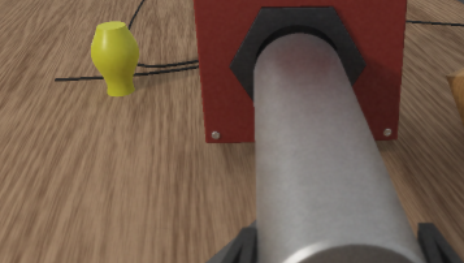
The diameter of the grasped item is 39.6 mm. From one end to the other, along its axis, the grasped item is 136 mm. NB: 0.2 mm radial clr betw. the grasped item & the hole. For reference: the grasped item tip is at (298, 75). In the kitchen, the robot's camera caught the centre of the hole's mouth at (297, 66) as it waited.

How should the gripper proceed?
Tilt the grasped item's tail end 4° left, pivoting on its tip. Then push it straight in.
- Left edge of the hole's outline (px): (255, 68)
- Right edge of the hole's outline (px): (340, 64)
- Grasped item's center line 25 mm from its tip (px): (303, 99)
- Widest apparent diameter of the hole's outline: 86 px
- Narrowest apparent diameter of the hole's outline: 80 px
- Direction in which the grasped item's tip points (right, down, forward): [-0.08, -0.40, 0.91]
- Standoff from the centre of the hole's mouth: 11 mm
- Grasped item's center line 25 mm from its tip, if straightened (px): (299, 99)
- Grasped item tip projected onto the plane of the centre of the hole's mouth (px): (297, 66)
